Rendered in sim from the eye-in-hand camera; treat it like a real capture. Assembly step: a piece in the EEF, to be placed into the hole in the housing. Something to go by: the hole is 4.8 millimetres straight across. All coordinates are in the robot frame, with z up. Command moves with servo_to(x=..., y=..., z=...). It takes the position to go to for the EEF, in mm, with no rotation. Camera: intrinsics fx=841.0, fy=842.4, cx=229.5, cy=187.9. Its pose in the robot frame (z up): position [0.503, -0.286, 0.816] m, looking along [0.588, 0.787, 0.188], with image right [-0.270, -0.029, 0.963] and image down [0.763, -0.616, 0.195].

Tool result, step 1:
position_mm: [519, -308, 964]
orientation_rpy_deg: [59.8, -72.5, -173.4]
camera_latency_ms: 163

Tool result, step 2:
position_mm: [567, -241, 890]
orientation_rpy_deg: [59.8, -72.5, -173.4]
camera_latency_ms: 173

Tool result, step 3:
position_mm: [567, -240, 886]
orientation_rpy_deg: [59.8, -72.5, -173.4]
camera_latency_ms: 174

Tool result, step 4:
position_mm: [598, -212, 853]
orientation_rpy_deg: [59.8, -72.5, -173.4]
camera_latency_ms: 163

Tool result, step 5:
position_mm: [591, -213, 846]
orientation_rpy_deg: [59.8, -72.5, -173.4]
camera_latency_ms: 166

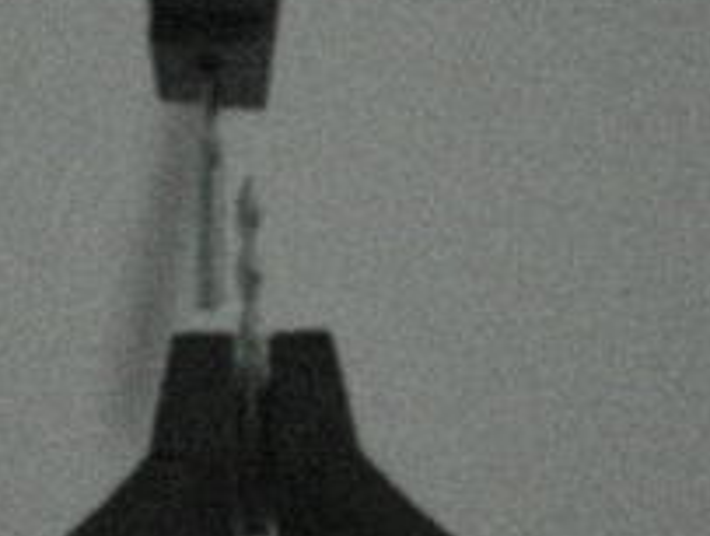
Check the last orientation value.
[59.8, -72.5, -173.4]
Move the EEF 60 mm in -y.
servo_to(x=591, y=-273, z=846)
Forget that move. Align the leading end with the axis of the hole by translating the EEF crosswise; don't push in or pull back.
servo_to(x=586, y=-216, z=838)
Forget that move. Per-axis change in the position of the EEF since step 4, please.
[-7, -1, -7]
